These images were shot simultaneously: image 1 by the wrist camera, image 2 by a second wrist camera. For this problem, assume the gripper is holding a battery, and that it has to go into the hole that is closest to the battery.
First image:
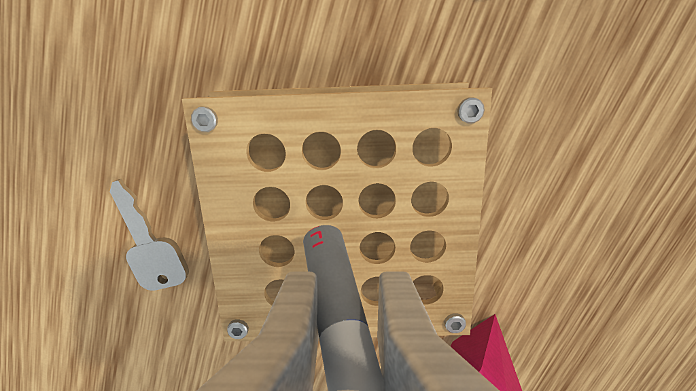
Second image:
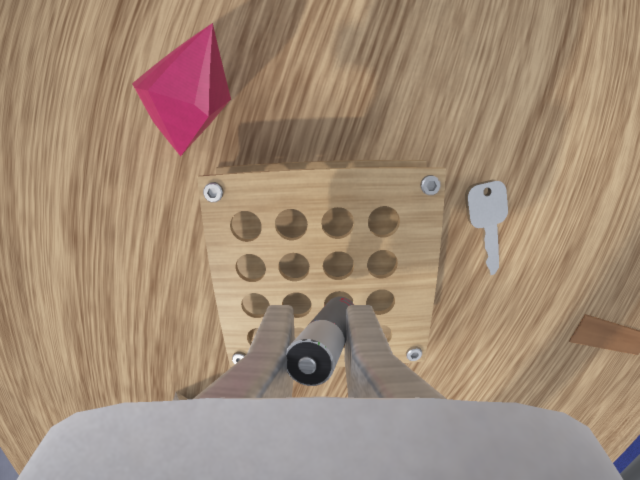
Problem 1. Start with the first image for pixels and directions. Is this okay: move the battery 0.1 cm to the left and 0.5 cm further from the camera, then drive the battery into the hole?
No. That move goes the wrong way. Tilt the battery's rear end 14 deg to the left and 16 deg nearer to the camera, pivoting on its tip. Shift the battery 0.1 cm to the left and 0.5 cm nearer to the camera. Then guide it straight in.
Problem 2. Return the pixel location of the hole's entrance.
[324, 202]
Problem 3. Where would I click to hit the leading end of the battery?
[322, 238]
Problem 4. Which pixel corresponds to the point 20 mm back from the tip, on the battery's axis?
[336, 300]
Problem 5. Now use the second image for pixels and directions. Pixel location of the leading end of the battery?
[340, 312]
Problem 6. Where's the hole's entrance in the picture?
[338, 304]
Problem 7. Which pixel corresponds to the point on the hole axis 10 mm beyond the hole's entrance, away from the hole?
[340, 319]
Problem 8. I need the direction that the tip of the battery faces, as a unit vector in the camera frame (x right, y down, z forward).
[0.21, -0.03, 0.98]
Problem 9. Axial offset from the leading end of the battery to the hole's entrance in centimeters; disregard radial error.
1.3 cm
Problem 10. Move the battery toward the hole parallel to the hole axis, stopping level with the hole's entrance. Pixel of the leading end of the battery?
[338, 292]
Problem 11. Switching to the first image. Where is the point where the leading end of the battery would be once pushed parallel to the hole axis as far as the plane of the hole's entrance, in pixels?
[325, 218]
